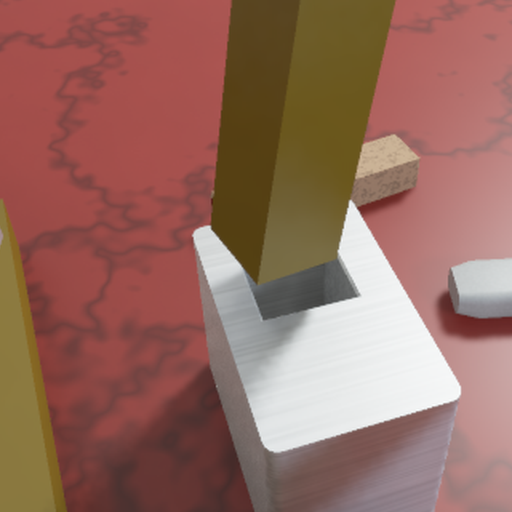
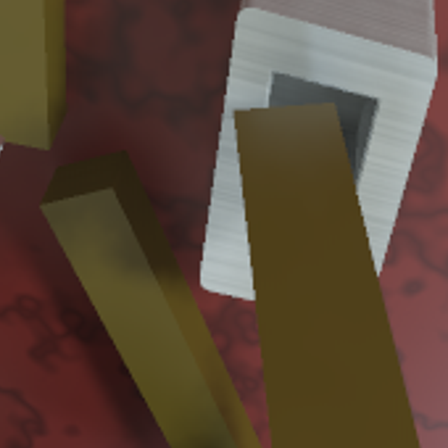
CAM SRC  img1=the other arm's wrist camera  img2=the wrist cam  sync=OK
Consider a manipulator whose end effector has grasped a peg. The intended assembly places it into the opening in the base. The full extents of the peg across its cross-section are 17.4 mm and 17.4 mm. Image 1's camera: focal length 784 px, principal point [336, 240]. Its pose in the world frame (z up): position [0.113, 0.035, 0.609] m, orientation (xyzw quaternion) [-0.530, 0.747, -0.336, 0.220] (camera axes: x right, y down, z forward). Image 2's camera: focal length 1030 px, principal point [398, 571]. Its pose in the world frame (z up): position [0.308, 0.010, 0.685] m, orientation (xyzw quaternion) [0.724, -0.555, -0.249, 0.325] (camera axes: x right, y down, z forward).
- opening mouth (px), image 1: [296, 273]
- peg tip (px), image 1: [273, 243]
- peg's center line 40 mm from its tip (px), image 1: [304, 49]
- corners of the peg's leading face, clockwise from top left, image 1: [210, 228], [287, 206], [336, 259], [257, 285]
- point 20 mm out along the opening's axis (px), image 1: [295, 194]
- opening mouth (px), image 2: [315, 137]
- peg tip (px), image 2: [288, 154]
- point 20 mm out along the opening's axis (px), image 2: [308, 192]
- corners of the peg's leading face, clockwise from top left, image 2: [232, 109], [334, 102], [338, 195], [244, 203]
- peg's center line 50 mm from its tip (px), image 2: [318, 325]
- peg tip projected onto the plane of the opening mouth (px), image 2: [291, 130]
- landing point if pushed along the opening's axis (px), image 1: [274, 277]
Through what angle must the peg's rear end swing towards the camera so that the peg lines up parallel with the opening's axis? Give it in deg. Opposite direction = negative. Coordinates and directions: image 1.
3.3
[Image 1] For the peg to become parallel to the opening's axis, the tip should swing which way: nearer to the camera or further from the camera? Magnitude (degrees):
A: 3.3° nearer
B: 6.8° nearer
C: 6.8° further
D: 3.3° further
D
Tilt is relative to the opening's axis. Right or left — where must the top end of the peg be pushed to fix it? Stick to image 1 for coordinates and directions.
It must be pushed to the left.
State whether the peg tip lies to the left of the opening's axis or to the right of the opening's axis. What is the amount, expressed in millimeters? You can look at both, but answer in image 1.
left, 4.3 mm
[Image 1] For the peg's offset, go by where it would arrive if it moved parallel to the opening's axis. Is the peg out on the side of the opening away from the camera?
No
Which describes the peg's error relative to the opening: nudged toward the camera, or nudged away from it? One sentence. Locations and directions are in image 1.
It's nudged toward the camera.
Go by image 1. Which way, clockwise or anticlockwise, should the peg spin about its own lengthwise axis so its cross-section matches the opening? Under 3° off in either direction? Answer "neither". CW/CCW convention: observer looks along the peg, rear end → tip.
clockwise
